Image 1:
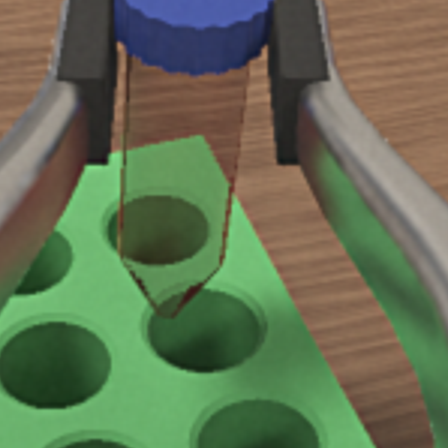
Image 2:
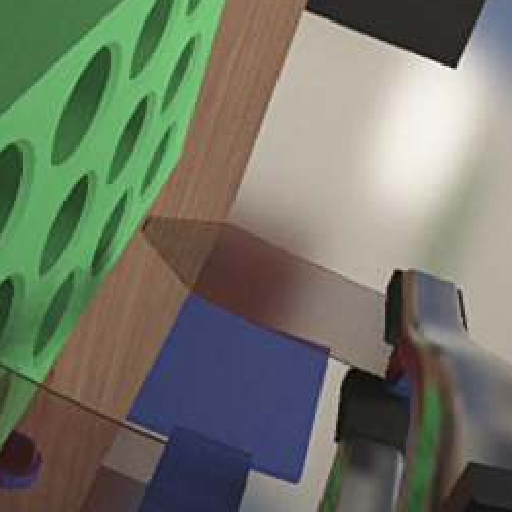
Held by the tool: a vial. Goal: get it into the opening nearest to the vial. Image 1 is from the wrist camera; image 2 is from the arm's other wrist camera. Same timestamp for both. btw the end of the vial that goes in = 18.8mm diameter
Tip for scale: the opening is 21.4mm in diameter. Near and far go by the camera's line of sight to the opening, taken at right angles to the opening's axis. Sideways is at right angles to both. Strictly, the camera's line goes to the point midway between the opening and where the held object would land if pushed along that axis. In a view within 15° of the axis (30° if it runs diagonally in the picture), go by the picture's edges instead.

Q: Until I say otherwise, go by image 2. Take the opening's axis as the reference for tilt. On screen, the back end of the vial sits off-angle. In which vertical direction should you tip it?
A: Up

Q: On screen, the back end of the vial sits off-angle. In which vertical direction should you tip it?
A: Up

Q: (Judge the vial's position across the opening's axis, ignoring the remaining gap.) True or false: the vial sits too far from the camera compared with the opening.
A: False

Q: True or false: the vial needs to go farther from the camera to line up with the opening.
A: True

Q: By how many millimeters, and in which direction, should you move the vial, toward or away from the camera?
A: 5.2 mm away from the camera

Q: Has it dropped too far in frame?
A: No
